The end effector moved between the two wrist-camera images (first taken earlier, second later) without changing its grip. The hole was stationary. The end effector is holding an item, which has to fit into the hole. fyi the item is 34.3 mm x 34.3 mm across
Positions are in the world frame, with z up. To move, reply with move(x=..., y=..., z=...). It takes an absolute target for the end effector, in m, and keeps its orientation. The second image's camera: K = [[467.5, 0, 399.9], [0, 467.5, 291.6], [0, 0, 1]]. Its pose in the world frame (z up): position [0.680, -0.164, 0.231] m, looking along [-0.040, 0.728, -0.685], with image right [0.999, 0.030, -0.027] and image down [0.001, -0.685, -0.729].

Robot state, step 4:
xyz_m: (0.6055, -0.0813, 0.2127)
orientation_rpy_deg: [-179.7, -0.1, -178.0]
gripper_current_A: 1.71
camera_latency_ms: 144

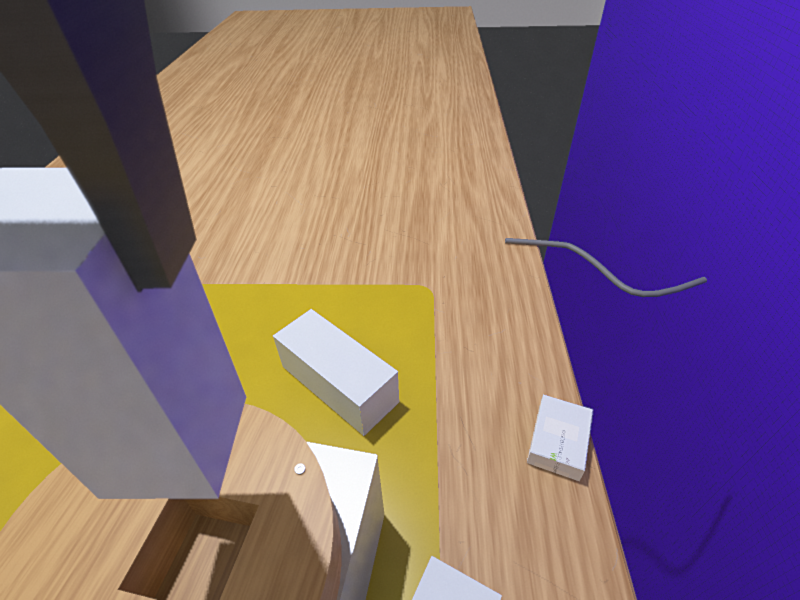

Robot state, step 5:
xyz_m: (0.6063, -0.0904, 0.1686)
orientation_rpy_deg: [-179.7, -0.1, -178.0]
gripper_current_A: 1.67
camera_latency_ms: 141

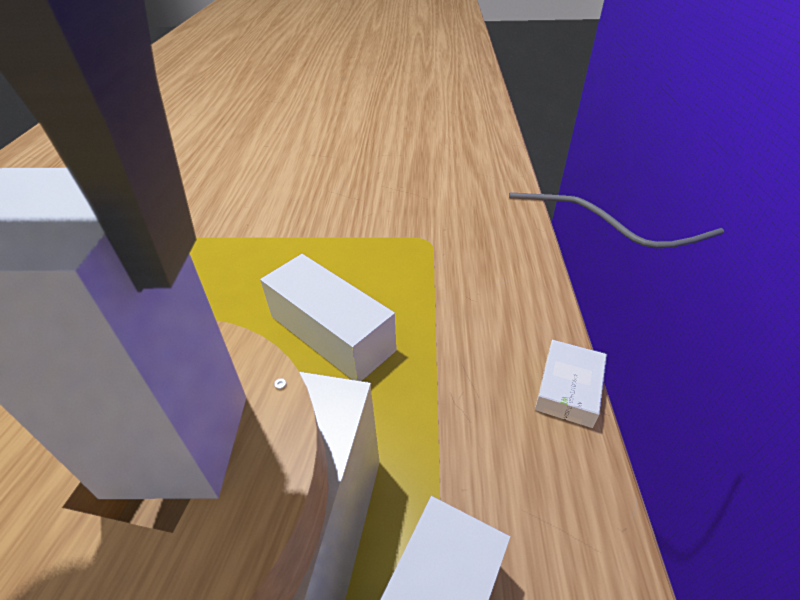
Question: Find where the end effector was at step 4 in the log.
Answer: (0.6055, -0.0813, 0.2127)

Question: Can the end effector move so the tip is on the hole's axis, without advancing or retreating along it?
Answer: move(x=0.5999, y=-0.0960, z=0.1686)

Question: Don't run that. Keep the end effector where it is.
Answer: move(x=0.6063, y=-0.0904, z=0.1686)
